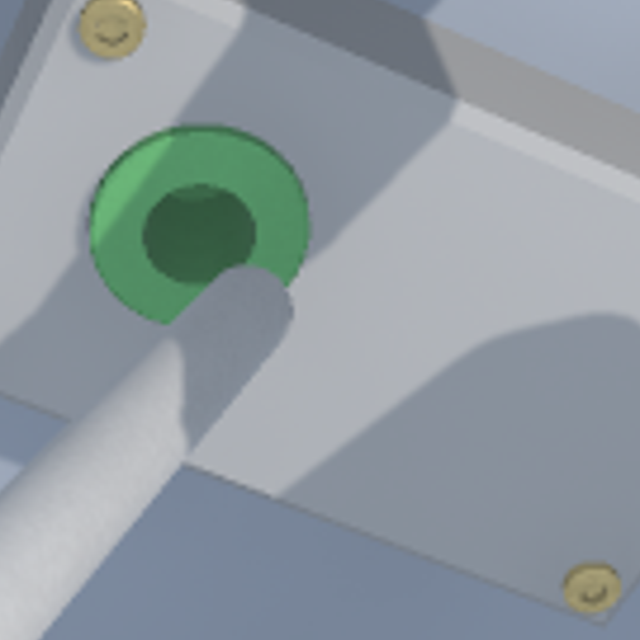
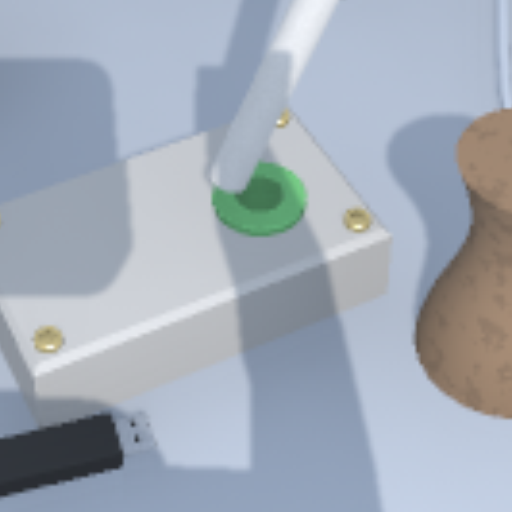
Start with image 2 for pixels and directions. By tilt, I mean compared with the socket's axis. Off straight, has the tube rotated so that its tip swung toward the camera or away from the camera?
Toward the camera

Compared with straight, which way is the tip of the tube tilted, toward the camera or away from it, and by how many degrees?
Toward the camera, 5°

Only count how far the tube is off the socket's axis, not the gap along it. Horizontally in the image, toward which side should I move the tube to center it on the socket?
The right.

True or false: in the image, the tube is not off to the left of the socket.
False

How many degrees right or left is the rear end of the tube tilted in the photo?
21° right.

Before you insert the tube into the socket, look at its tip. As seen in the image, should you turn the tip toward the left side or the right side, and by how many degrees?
The right side, 21 degrees
